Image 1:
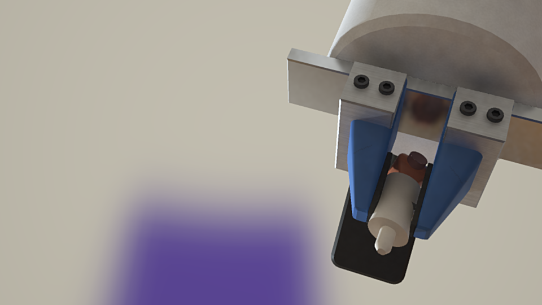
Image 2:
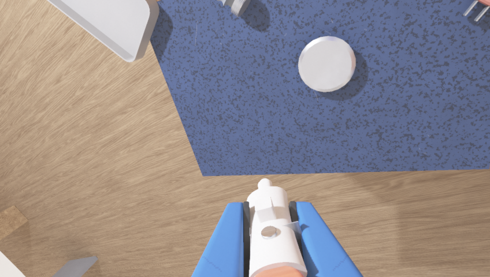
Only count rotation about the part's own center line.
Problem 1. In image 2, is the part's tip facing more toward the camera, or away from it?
away

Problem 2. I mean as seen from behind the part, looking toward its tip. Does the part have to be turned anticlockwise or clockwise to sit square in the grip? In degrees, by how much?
clockwise, 16.7°

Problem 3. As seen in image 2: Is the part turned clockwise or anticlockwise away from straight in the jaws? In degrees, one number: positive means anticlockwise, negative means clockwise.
16.7

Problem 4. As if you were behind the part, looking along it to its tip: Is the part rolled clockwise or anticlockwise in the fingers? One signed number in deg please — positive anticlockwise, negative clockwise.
16.7

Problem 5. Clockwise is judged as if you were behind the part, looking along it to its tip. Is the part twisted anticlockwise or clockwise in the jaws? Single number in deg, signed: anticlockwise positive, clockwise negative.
16.7
